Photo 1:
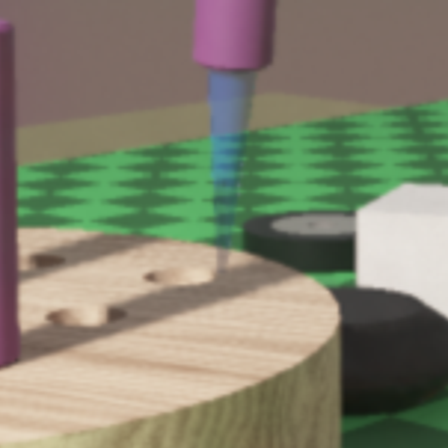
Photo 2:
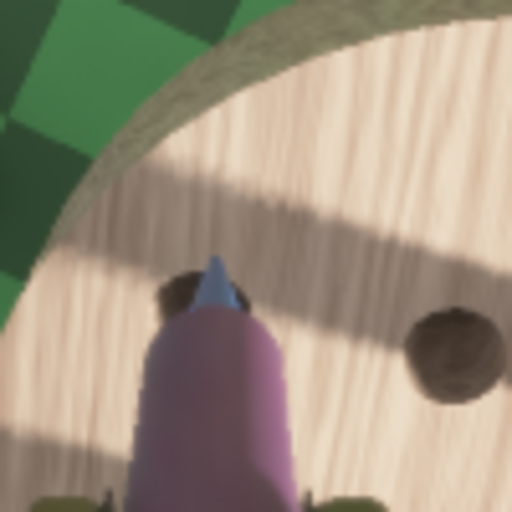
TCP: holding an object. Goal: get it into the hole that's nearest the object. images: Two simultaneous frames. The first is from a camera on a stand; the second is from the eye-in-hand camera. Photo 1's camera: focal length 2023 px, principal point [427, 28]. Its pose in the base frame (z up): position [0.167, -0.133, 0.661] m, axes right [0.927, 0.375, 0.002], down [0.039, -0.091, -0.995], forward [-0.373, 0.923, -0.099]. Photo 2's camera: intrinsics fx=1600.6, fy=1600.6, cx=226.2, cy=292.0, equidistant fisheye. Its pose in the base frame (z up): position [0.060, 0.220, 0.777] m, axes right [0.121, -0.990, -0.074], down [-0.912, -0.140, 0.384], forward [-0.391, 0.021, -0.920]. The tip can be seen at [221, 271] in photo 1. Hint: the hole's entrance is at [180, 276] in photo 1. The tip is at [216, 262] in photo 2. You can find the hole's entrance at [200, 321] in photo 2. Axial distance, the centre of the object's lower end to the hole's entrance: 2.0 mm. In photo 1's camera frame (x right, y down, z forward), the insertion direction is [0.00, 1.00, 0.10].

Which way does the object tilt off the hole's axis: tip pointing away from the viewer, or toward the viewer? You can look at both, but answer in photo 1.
Away
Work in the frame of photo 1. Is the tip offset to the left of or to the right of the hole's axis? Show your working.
Tip at [221, 271], hole at [180, 276]
Gap along the axis ≈ 2.0 mm
Pushed straight in, it lands at [221, 281]
Its miss has a component of 41.3 px to the right
Scale that way ≈ 4.92 px/mm
Offset = 41.3 / 4.92 = 8.4 mm
So: Right
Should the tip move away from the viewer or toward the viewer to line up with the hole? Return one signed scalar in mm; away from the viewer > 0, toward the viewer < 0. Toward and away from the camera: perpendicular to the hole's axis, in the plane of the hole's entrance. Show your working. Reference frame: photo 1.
Photo 1: tip at [221, 271], hole at [180, 276]
Photo 2: tip at [216, 262], hole at [200, 321]
Let g be the gap along the axis, d the offset away from photo 1's camera, and s the offset to the right in photo 1
s ≈ 8.4 mm
In photo 1 it looks 0.6 mm out along the axis: 0.98 g + 0.22 d = 0.6
In photo 2 it looks 0.3 mm across the axis (right is positive): -0.84 d - 0.55 s = 0.3
Solving: g = 1.9 mm, d = -5.9 mm
So: 5.9
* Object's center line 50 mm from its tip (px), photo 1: [234, 31]
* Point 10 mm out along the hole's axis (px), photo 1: [179, 228]
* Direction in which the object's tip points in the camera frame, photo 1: [-0.07, 0.98, 0.19]
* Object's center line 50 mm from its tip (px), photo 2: [213, 390]
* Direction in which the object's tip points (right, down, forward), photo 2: [0.00, -0.30, 0.95]
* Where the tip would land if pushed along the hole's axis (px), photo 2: [217, 256]
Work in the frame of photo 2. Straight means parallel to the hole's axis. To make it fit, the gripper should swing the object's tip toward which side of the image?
Right
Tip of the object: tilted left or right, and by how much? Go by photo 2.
Left by 3°
